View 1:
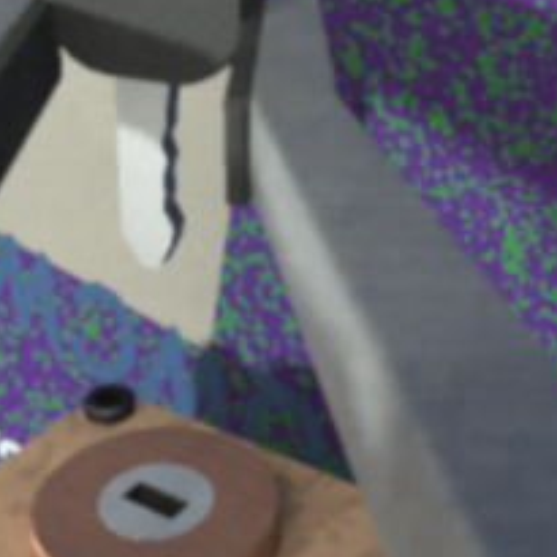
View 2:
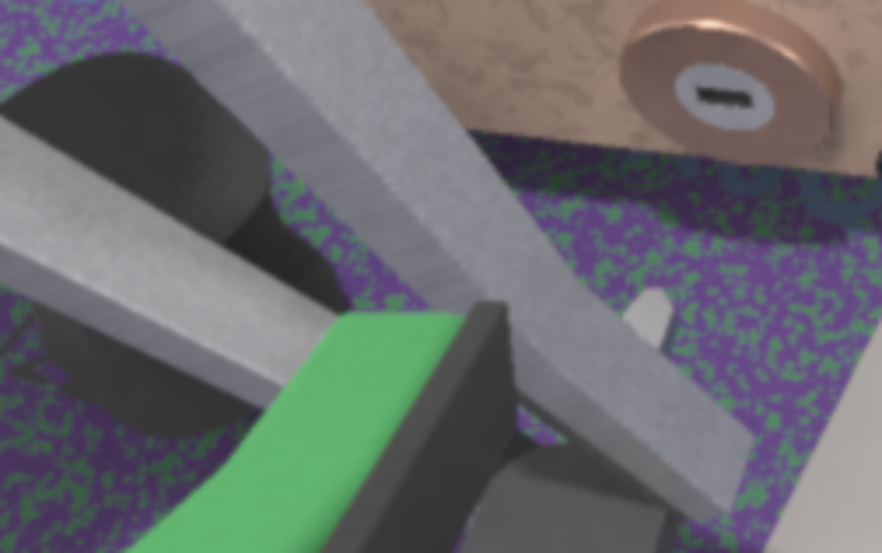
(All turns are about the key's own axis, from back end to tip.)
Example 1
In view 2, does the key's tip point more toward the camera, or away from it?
Away

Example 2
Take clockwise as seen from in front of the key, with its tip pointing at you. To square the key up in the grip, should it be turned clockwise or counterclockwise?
Clockwise
